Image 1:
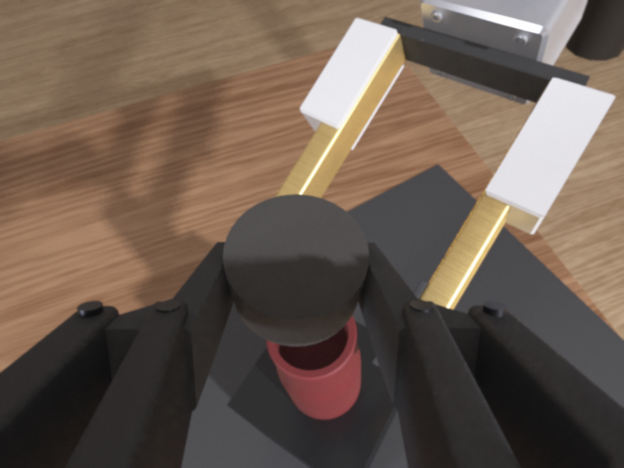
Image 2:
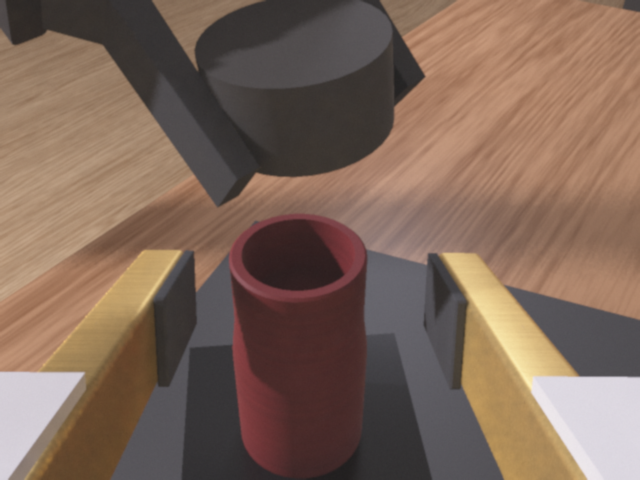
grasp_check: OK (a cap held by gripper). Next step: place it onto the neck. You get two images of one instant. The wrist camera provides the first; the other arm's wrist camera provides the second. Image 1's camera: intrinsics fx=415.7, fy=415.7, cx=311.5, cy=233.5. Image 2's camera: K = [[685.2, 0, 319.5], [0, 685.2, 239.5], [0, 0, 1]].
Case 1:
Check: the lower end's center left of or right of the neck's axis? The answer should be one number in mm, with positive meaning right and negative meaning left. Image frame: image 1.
-0.4
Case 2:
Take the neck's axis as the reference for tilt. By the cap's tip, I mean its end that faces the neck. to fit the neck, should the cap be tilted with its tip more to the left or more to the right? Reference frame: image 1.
right
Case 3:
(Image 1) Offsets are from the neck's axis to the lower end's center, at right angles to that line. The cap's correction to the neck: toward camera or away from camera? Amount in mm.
Toward camera, 2.0 mm.
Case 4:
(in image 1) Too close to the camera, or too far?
Too far.
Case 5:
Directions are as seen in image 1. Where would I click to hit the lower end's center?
(296, 284)
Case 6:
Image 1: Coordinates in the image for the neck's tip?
(310, 332)
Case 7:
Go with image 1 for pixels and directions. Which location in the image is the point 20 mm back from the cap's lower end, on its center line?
(296, 252)
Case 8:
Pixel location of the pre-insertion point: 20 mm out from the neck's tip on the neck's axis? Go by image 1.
(305, 312)
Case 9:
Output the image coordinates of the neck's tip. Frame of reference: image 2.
(298, 252)
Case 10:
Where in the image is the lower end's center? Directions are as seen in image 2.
(303, 122)
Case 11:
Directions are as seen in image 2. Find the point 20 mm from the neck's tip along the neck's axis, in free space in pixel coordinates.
(297, 188)
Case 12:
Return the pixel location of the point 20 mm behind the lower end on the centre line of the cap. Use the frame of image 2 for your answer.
(293, 39)
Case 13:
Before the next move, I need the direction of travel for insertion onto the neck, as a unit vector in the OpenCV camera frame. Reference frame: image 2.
[0.00, 0.79, 0.62]
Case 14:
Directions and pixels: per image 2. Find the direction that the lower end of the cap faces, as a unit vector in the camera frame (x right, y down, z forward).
[0.09, 0.73, 0.68]
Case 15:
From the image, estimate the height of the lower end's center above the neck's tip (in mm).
38.4 mm
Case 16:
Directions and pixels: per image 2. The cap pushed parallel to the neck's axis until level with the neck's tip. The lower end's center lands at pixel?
(305, 254)
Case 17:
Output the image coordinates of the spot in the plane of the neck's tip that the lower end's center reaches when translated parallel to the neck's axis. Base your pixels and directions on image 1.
(308, 328)
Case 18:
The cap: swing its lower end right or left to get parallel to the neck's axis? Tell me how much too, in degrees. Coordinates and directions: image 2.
left, 6°
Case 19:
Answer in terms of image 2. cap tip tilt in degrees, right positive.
6
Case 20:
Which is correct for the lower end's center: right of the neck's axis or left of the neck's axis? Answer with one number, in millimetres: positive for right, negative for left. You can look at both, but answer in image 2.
1.8
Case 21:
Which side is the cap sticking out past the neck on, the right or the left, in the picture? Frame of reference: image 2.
right
